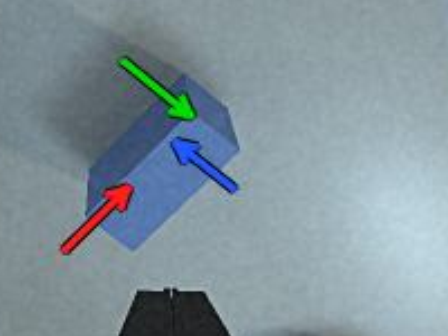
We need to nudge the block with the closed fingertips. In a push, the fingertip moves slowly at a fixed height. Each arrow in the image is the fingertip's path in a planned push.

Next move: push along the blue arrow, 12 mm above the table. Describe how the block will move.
It slides, and turns counterclockwise by about 35° (seen from above).
